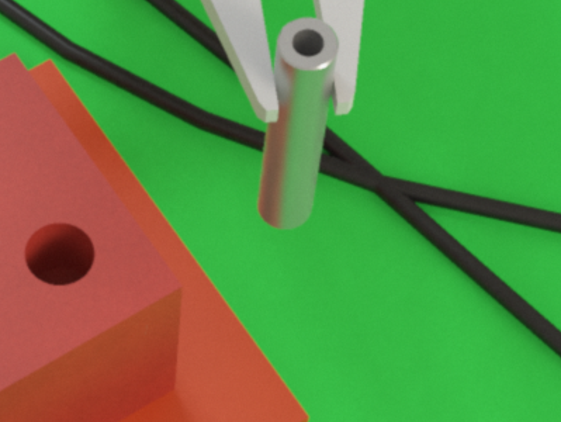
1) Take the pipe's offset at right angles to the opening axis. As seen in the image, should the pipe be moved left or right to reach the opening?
Left

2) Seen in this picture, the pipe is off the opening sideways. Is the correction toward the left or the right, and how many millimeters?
Toward the left, 36.2 mm

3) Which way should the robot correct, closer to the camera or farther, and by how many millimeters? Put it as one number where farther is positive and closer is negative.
-9.5 mm

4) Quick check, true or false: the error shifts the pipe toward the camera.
False

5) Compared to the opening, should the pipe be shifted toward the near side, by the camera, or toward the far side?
Toward the near side, 9.5 mm.
